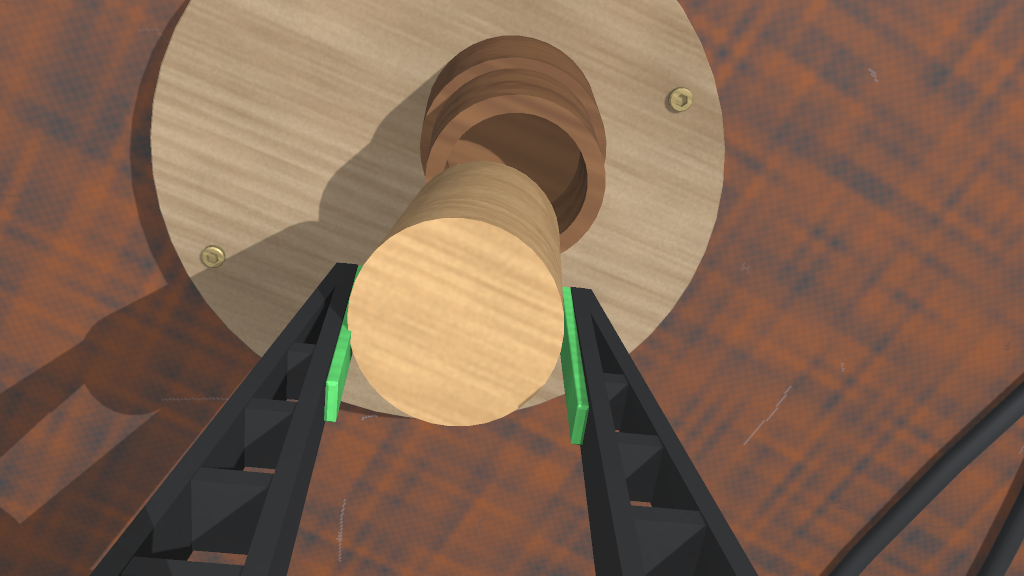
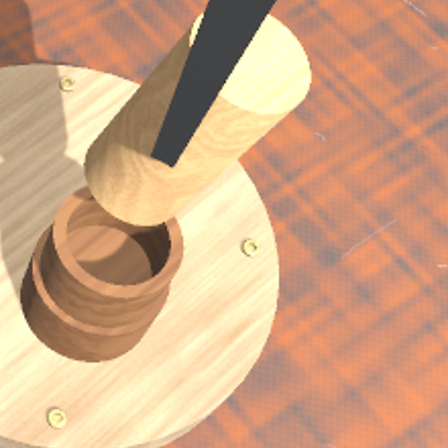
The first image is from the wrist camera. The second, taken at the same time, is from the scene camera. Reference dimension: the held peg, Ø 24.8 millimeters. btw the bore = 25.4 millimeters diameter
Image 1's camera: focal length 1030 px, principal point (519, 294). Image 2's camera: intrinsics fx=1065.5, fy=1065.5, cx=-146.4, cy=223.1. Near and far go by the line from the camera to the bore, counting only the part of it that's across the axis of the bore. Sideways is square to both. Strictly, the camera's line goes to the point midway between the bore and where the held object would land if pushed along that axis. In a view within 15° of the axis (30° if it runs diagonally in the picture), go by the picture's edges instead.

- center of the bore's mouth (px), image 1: (515, 183)
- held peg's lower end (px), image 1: (481, 238)
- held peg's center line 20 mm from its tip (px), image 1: (473, 266)
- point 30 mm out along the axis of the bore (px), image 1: (520, 251)
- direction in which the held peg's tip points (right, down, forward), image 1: [0.03, -0.25, 0.97]
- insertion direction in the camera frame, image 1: [-0.03, -0.44, 0.90]
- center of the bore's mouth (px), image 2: (118, 238)
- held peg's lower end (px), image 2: (134, 177)
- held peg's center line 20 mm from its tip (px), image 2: (176, 133)
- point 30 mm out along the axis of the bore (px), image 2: (151, 175)
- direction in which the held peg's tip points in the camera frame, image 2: [-0.22, 0.42, 0.88]
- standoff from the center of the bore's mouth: 18.3 mm
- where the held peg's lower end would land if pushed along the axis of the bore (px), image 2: (115, 214)
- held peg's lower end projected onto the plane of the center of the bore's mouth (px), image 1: (482, 198)

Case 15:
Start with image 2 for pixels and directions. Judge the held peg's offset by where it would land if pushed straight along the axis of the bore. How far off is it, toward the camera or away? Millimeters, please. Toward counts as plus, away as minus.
-5.6 mm

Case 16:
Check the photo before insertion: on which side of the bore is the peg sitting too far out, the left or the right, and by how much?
The left, 3.1 mm

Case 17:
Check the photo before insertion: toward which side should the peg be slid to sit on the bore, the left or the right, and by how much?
The right, 3.1 mm

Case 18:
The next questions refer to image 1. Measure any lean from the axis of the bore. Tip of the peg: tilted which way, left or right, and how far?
3° to the right

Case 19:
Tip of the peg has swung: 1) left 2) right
2
